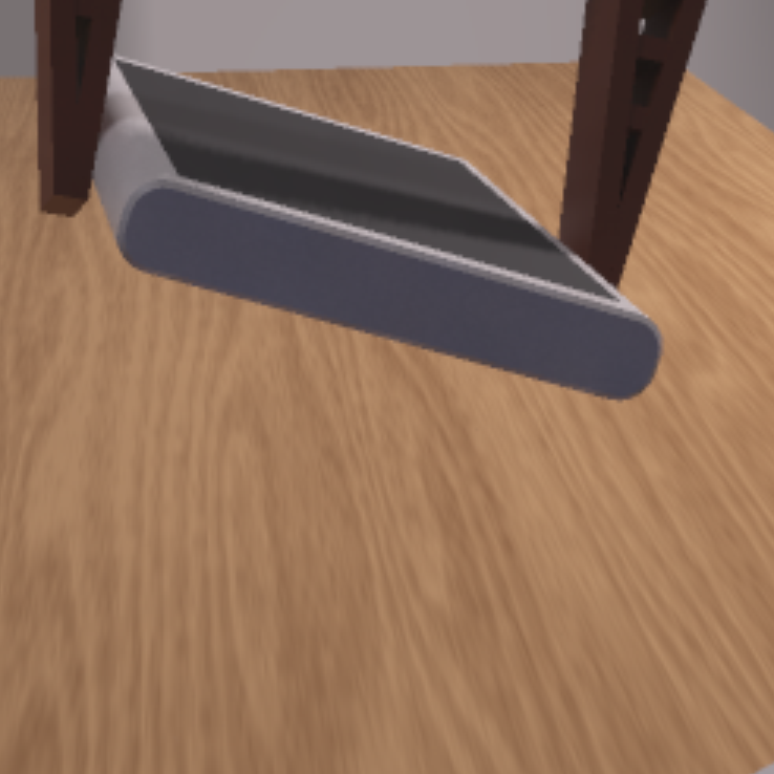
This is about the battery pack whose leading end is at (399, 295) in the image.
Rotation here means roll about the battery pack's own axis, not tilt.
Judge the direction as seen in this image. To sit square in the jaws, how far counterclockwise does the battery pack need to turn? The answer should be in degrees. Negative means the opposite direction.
5
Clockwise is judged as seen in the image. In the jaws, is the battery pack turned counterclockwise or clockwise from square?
clockwise
